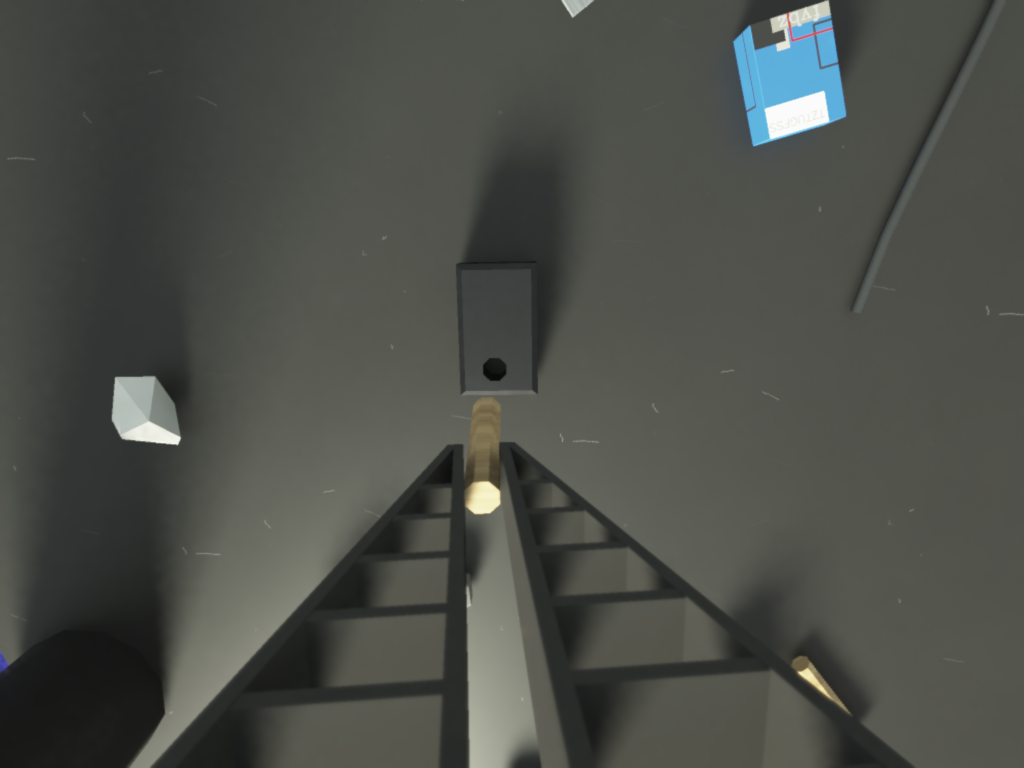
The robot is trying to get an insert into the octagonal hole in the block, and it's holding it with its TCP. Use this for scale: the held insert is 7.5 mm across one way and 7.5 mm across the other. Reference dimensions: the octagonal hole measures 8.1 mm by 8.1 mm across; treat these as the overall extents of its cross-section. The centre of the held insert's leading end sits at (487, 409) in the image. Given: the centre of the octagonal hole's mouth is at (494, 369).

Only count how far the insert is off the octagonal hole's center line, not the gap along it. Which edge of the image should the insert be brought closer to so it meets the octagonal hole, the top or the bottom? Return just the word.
top
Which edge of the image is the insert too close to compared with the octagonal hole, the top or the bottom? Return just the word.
bottom
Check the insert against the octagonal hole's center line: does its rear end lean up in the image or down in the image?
Down
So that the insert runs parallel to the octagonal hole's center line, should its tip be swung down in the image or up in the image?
Down
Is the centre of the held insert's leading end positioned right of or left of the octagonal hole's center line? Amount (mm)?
0.0 mm
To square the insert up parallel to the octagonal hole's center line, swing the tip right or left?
Right
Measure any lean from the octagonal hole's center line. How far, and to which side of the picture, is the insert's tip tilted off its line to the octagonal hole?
2° to the left
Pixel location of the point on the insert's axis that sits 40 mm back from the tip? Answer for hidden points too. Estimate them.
(482, 485)
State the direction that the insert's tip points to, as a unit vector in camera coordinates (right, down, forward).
[-0.01, -0.37, 0.93]
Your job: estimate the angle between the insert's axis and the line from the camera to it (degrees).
24°
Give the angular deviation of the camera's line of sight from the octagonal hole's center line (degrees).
12°
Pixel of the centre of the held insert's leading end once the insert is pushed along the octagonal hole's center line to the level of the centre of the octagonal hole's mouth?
(494, 376)
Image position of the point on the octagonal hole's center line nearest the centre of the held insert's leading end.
(487, 400)
